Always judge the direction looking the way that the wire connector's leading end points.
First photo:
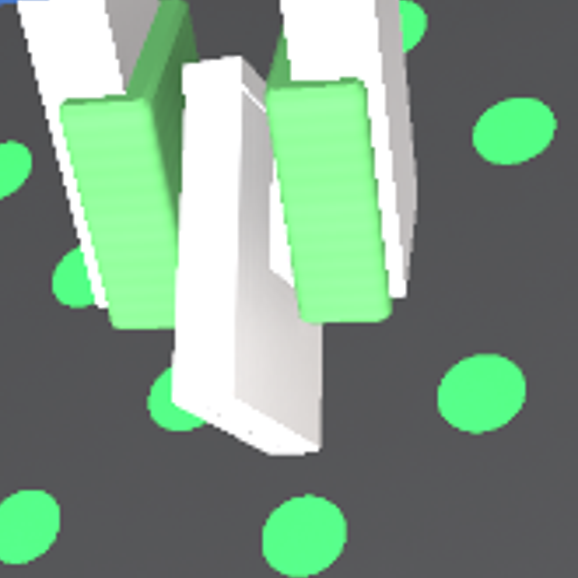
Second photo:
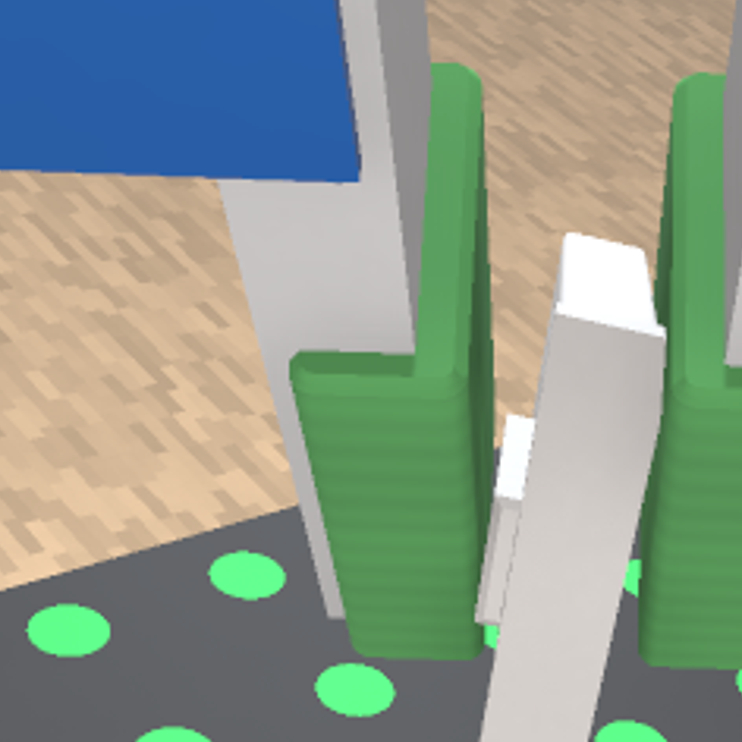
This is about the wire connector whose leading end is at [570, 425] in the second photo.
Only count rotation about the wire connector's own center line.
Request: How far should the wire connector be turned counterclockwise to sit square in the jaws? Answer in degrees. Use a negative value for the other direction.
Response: +10
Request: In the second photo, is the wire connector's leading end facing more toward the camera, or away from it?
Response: Away
